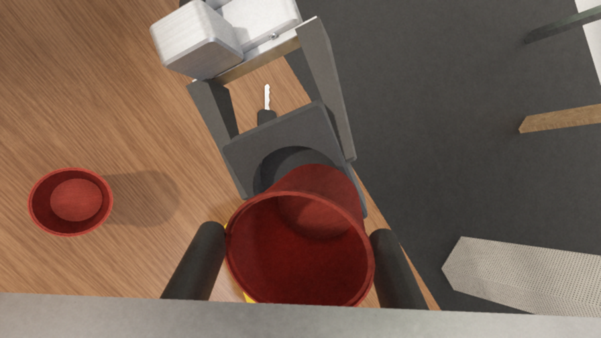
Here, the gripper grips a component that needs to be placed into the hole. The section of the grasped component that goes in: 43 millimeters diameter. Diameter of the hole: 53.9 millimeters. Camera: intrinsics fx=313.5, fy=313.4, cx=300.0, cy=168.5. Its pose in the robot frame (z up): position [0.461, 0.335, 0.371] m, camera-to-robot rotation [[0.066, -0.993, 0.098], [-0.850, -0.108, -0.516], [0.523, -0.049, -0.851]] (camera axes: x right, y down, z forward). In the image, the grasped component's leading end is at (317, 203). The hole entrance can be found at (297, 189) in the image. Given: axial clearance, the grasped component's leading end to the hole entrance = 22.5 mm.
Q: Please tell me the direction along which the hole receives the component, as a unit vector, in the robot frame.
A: [0.47, -0.53, -0.70]
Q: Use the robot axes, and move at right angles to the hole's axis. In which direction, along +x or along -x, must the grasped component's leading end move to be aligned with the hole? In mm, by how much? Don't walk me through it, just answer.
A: 3.8 mm -x
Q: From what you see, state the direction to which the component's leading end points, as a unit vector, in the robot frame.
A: [0.47, -0.62, -0.63]
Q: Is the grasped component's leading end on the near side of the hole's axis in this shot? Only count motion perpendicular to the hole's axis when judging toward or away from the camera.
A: Yes
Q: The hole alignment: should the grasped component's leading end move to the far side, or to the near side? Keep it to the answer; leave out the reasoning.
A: Far side
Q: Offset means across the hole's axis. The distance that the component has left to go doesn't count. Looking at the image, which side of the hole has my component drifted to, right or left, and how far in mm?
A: Right, 11.8 mm
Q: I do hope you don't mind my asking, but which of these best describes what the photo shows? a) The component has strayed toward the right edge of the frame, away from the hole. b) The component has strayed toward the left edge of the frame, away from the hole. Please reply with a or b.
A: a
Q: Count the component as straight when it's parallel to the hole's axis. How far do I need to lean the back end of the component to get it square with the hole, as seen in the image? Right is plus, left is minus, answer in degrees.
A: 6°
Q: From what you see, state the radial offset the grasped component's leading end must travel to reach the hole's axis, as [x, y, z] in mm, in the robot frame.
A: [-3.8, 8.8, -9.3]
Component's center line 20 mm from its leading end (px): (309, 223)
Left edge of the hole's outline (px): (253, 179)
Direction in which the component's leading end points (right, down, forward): [0.22, -0.37, 0.90]
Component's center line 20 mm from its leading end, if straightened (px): (314, 224)
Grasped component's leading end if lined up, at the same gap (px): (292, 208)
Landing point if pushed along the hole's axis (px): (319, 184)
